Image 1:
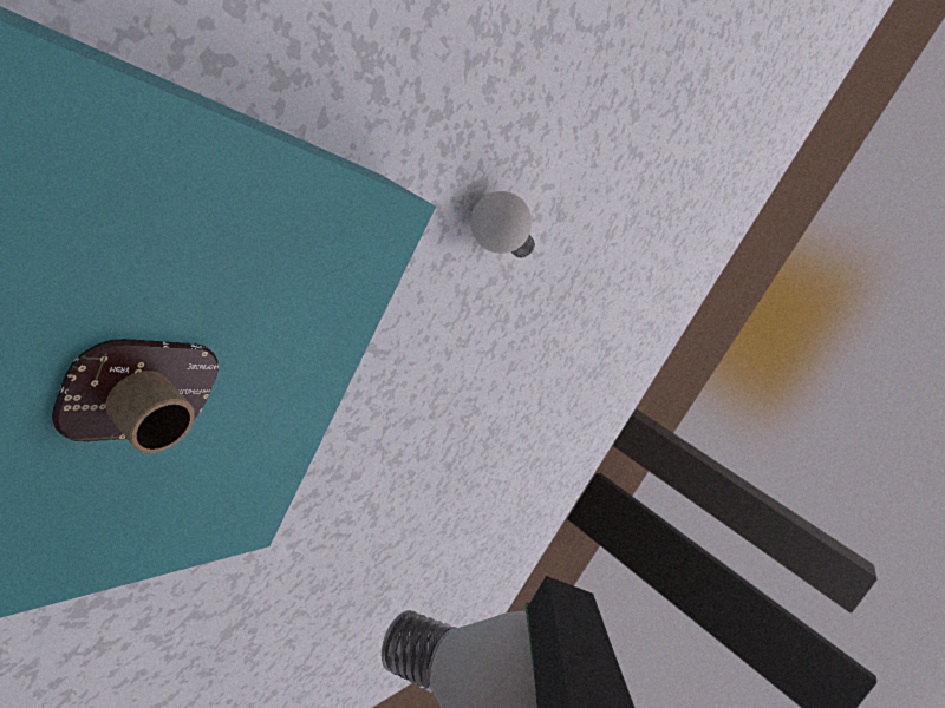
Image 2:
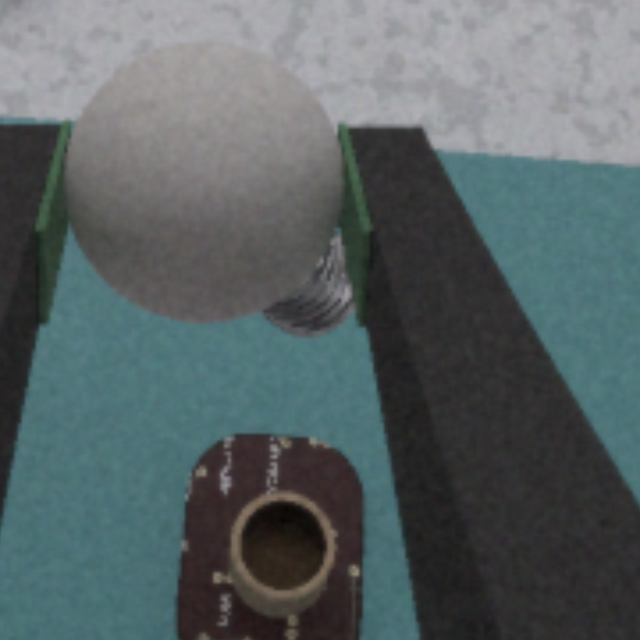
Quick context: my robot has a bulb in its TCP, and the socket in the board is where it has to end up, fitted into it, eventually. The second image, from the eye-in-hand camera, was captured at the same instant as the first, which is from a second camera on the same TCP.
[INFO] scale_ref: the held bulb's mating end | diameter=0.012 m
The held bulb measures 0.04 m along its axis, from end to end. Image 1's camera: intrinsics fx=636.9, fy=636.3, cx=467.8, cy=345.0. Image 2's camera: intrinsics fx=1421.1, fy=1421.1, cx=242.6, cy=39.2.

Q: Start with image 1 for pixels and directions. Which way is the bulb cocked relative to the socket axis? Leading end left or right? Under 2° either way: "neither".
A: Left
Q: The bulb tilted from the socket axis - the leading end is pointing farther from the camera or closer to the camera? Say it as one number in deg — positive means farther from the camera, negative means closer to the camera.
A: 19
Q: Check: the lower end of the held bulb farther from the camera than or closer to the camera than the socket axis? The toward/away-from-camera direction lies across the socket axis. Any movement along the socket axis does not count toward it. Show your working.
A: Image 1: leading end at [399, 640], socket at [164, 427]
Image 2: leading end at [313, 287], socket at [283, 544]
Let g be the gap along the axis, d the offset away from image 1's camera, and s the offset to the right in image 1
s ≈ 7.0 mm
In image 1 it looks 59.8 mm out along the axis: 0.73 g + 0.68 d - 0.02 s = 59.8
In image 2 it looks 26.2 mm out along the axis: 0.23 g + 0.83 d + 0.52 s = 26.2
Solving: g = 76.6 mm, d = 6.0 mm
Answer: Farther
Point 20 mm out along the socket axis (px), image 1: [207, 477]
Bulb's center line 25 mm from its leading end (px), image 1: [510, 688]
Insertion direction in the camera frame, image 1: [-0.72, -0.51, 0.48]
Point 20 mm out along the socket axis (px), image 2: [290, 510]
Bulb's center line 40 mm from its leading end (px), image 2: [140, 118]
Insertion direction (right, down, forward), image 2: [-0.03, 0.54, 0.84]
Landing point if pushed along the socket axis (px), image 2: [279, 480]
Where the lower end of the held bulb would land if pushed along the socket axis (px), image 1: [200, 421]
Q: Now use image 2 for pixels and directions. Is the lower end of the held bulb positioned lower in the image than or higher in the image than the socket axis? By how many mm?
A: Higher, 9.4 mm
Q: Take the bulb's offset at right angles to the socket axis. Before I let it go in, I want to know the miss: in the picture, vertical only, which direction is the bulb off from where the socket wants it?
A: Up
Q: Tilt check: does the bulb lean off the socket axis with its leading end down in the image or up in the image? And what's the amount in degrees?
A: Down, 1°
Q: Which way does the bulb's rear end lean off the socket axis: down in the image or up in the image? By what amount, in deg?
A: Up, 1°
